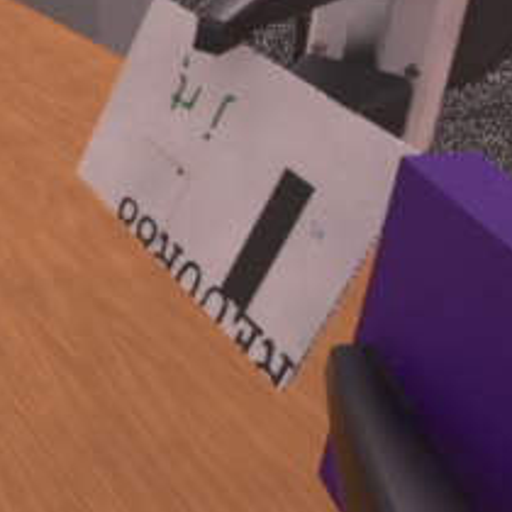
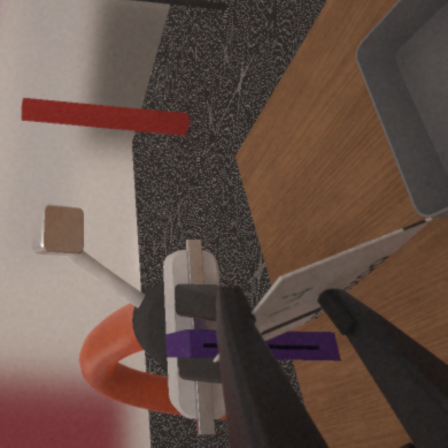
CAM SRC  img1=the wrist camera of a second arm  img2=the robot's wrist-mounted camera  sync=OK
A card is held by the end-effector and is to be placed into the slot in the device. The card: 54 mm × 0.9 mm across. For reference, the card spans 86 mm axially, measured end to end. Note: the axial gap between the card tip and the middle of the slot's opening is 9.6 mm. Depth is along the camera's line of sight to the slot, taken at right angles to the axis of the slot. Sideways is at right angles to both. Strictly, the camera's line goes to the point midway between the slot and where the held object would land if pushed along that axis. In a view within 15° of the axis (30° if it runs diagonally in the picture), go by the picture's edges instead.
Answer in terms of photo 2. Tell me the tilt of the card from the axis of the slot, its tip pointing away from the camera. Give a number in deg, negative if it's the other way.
2
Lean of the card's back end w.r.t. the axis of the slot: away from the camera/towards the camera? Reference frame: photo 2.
towards
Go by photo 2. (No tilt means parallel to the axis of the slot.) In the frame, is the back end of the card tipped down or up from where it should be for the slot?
up
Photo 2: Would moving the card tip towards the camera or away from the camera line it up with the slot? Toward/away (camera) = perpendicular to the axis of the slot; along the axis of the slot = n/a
away
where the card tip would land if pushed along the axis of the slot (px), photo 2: (257, 340)
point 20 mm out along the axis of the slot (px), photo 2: (280, 345)
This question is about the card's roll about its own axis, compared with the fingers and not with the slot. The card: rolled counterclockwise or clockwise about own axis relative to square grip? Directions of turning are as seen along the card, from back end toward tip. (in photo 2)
counterclockwise
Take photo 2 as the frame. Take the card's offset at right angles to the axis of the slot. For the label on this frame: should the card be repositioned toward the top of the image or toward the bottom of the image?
Bottom
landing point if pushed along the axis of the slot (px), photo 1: (378, 315)
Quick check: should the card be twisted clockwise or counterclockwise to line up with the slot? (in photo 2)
clockwise
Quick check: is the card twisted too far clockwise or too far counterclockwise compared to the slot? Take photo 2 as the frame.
counterclockwise
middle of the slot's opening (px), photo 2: (261, 346)
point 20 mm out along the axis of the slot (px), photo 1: (334, 254)
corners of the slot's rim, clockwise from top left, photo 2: (203, 343), (318, 345), (319, 350), (204, 347)
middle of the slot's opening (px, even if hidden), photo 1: (390, 320)
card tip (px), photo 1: (350, 281)
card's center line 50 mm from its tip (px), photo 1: (193, 150)
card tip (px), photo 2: (265, 339)
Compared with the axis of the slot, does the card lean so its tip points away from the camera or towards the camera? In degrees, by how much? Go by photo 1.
away, 12°
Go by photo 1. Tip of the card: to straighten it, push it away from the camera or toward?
Toward
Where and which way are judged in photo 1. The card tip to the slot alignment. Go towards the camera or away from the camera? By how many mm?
away, 2.9 mm
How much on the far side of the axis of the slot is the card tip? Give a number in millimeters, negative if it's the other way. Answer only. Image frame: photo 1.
-2.9
